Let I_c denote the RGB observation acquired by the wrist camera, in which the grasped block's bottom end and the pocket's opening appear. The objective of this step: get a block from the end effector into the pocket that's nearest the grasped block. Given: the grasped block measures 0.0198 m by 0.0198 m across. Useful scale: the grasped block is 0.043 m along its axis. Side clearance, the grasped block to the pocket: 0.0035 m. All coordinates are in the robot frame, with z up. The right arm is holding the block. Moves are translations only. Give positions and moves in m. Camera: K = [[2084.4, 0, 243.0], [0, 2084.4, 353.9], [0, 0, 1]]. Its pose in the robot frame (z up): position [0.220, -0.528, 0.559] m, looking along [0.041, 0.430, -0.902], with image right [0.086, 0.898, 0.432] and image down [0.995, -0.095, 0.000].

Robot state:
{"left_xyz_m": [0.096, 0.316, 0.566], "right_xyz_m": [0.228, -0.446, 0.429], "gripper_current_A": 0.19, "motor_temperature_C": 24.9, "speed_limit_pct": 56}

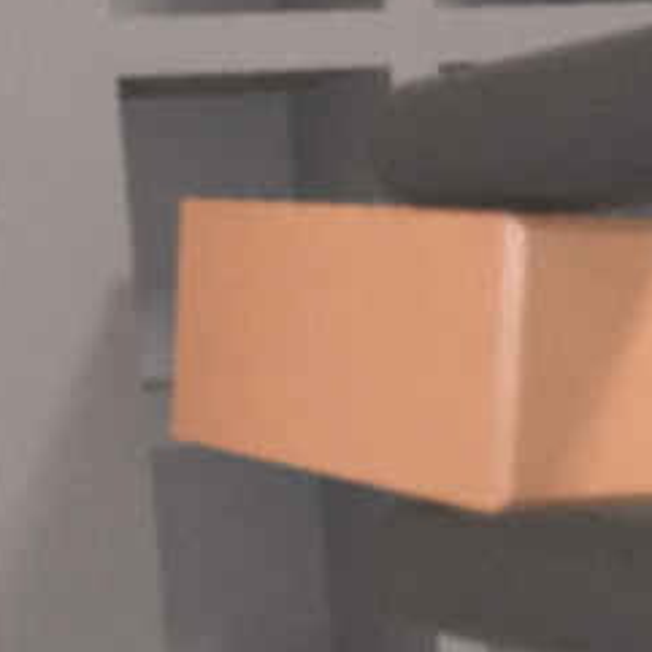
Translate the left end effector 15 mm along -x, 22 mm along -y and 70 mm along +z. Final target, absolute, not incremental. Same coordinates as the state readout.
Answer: [0.081, 0.294, 0.636]
